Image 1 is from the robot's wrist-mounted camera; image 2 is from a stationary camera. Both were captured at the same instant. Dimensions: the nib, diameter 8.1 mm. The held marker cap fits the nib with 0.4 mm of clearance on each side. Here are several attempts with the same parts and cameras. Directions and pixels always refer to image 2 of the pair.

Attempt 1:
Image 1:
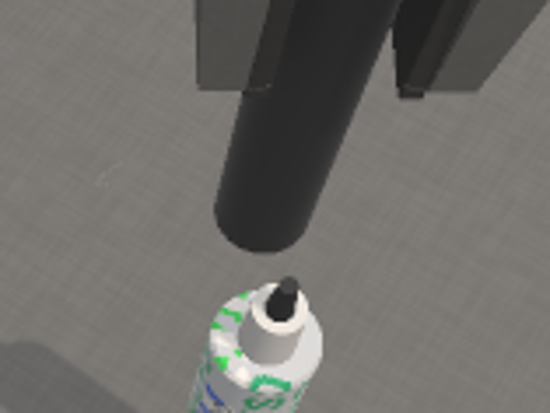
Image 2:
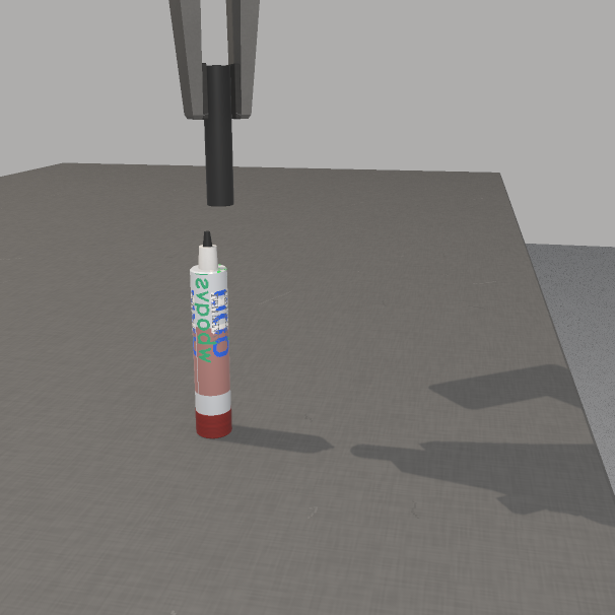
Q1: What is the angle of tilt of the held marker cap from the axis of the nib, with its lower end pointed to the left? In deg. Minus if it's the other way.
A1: 0
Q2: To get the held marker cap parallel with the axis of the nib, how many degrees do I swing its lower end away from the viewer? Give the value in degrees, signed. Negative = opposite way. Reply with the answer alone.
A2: 2

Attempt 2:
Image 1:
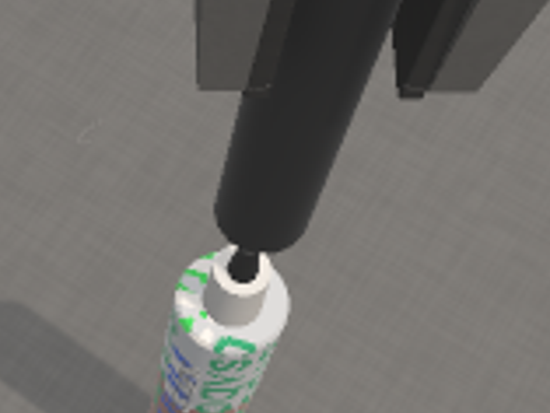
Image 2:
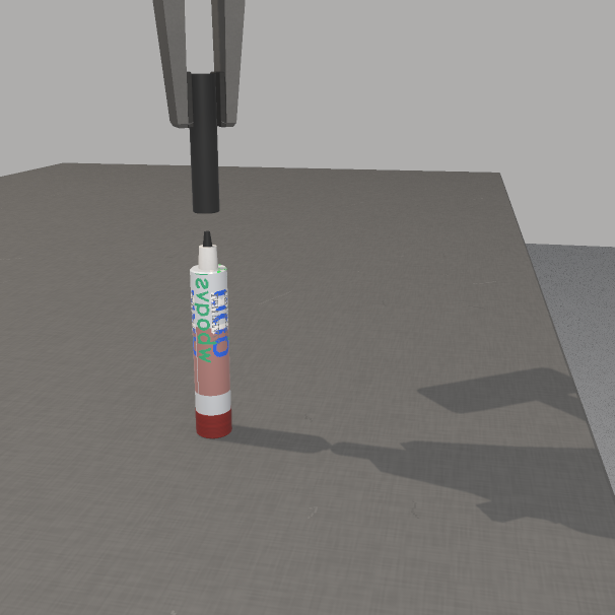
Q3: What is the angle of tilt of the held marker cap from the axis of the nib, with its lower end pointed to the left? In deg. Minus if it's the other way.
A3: 0
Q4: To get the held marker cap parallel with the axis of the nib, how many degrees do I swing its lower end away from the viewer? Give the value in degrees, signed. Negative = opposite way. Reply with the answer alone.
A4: 0

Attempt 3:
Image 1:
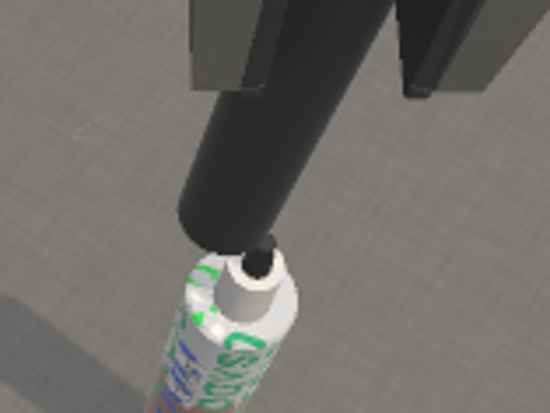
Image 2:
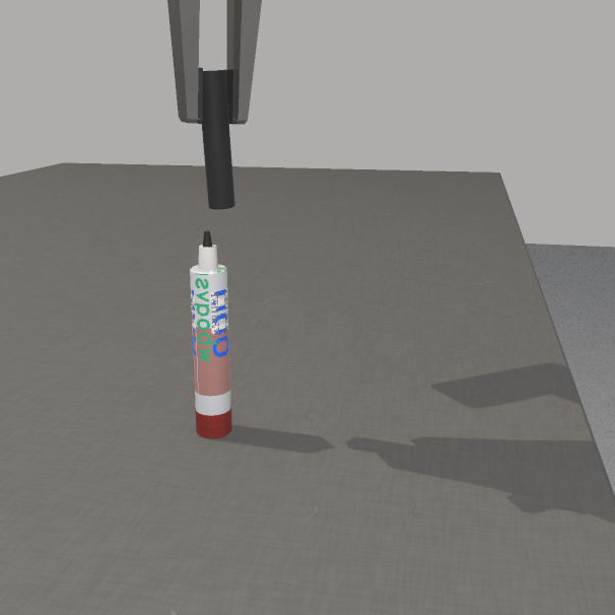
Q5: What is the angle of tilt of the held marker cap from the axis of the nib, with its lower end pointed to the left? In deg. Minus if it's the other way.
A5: -3
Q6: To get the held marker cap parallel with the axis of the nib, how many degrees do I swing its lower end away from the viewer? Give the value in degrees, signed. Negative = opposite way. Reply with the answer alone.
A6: -1

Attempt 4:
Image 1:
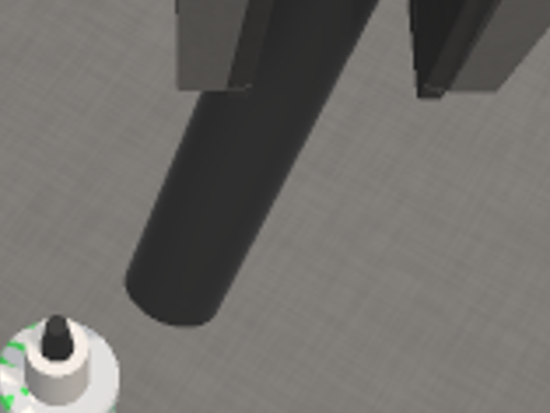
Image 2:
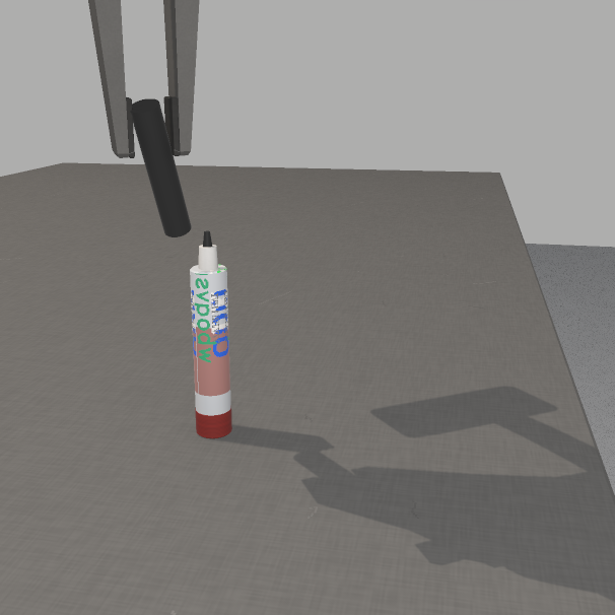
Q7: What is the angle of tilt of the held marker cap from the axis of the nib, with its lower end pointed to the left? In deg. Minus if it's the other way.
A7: -10
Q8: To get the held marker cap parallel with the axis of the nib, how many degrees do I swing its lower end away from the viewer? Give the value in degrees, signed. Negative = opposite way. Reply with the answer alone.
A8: -23

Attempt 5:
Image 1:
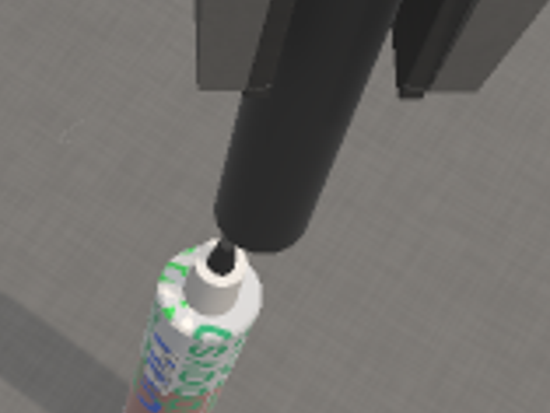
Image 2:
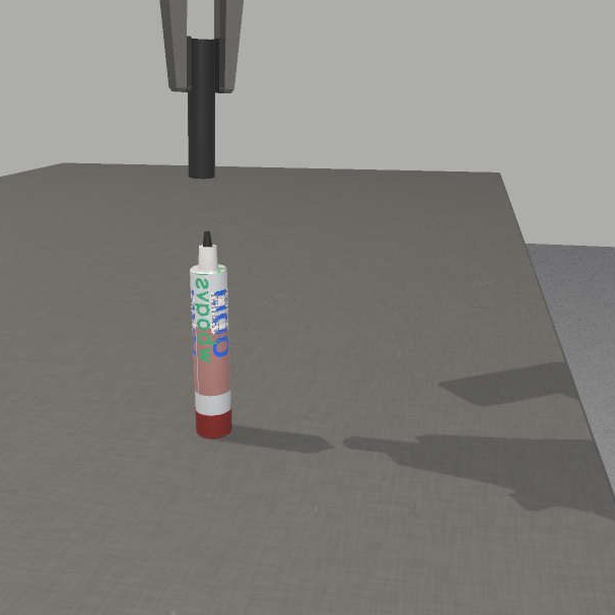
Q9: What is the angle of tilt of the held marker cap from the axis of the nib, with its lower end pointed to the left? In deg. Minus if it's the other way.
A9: 2
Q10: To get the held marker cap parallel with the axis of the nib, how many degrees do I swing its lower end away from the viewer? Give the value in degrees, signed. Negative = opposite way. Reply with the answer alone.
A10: 0
